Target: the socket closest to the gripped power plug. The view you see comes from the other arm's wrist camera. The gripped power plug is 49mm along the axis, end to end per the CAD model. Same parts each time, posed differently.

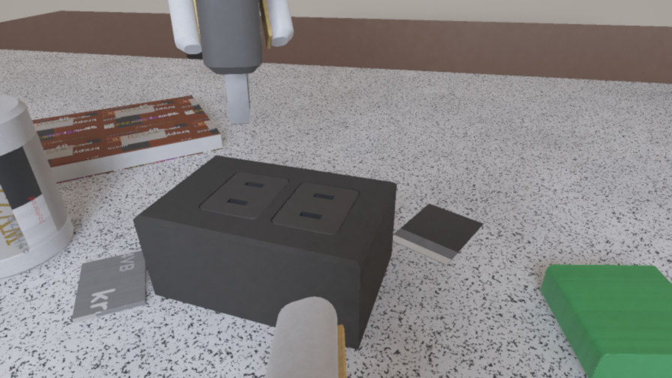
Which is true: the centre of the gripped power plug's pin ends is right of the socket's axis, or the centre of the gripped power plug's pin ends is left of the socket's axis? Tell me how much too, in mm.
1.5 mm right
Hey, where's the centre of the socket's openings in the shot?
(246, 193)
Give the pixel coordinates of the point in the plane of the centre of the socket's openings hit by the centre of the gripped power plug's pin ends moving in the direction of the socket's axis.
(250, 190)

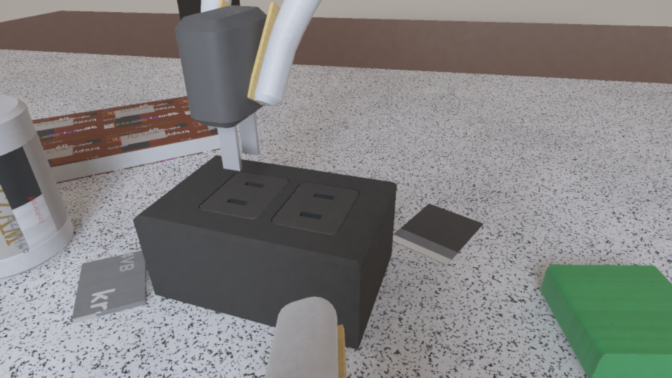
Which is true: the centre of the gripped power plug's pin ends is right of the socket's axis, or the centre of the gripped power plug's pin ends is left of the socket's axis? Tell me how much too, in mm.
0.1 mm right
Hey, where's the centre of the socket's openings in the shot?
(246, 193)
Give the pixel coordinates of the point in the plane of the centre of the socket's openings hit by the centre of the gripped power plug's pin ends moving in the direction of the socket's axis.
(246, 193)

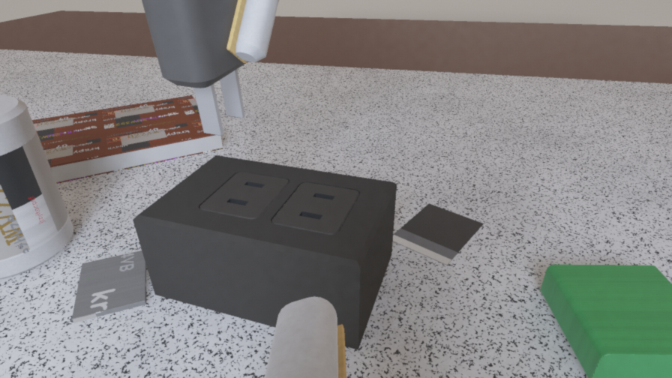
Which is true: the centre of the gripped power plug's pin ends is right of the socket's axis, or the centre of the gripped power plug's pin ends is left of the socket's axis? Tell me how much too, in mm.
3.8 mm left
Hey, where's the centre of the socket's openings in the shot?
(246, 193)
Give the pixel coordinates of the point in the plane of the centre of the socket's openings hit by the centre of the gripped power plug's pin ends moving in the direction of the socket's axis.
(236, 199)

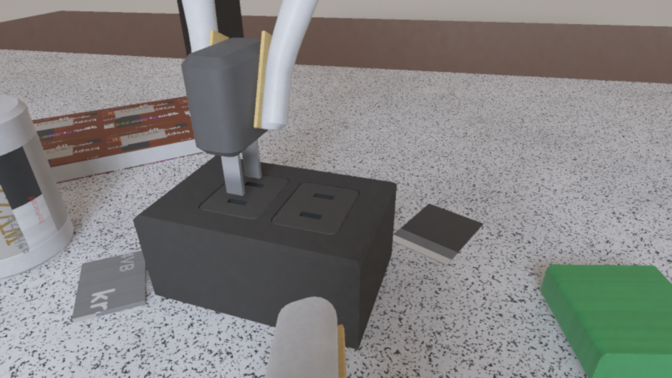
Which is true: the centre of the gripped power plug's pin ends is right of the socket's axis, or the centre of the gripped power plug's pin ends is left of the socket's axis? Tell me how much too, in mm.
0.1 mm left
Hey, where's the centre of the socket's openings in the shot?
(246, 193)
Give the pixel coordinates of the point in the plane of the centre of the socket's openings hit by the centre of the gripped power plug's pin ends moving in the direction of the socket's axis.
(245, 192)

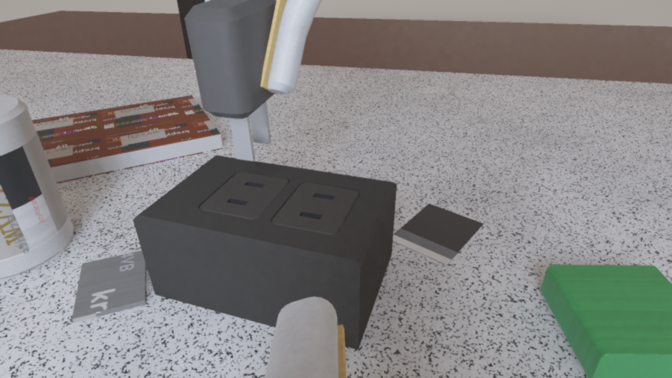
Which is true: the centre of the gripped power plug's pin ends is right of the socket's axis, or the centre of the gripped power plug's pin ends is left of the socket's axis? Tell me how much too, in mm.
4.6 mm right
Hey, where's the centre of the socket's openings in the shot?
(246, 193)
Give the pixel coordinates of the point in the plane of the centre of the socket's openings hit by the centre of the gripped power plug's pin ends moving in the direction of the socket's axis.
(259, 192)

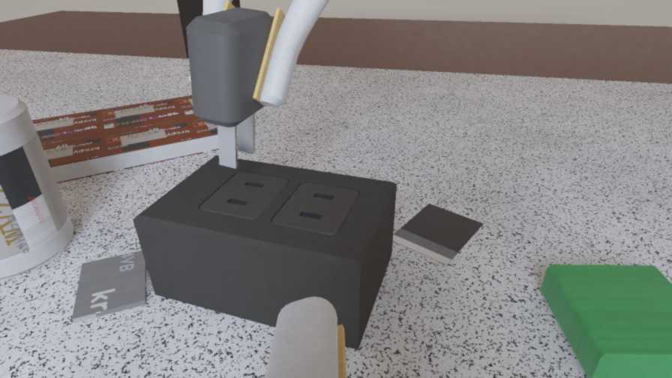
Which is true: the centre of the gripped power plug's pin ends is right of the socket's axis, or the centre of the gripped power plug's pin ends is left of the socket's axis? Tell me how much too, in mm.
1.3 mm left
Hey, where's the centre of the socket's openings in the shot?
(246, 193)
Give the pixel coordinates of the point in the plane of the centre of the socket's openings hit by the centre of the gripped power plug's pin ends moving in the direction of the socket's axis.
(241, 187)

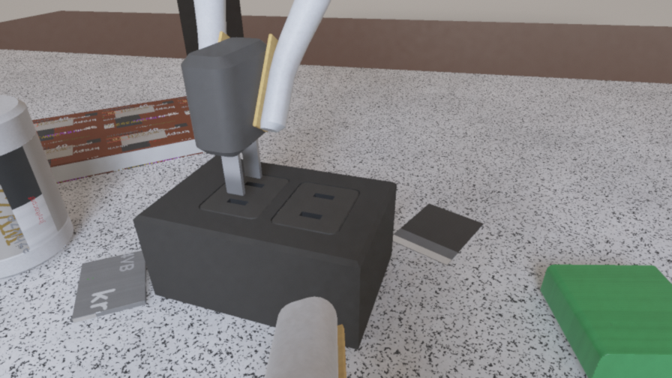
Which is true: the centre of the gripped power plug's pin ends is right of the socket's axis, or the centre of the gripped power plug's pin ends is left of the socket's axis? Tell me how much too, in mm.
0.0 mm
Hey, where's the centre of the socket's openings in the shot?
(246, 193)
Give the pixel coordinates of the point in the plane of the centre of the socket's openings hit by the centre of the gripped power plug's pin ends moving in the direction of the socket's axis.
(246, 193)

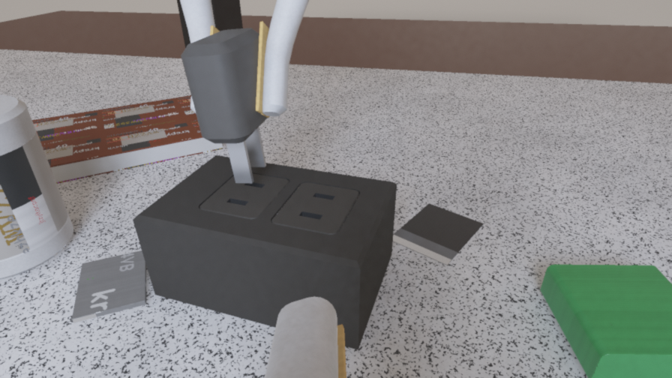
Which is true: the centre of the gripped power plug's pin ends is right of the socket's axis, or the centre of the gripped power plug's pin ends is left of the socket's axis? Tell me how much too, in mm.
2.7 mm right
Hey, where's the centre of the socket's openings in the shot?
(246, 193)
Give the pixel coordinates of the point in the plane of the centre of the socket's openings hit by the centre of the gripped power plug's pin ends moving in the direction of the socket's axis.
(253, 187)
